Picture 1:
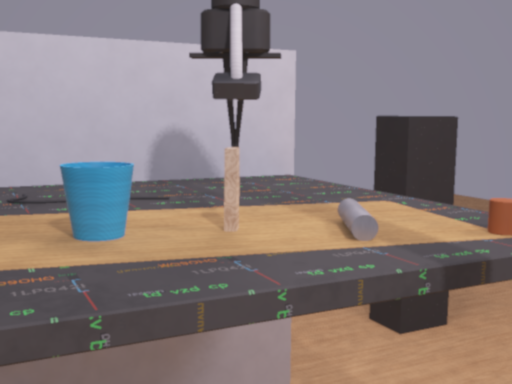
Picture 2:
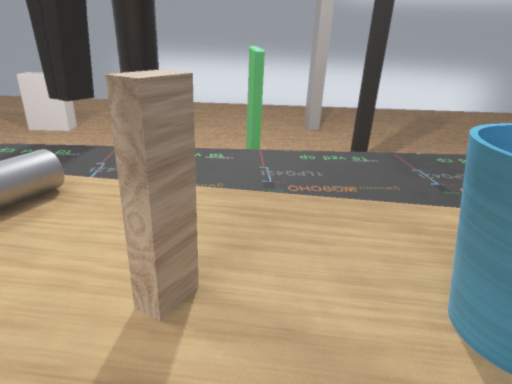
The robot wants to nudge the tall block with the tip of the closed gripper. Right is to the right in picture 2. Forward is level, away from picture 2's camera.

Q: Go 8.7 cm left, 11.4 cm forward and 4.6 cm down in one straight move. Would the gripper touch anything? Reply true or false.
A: false
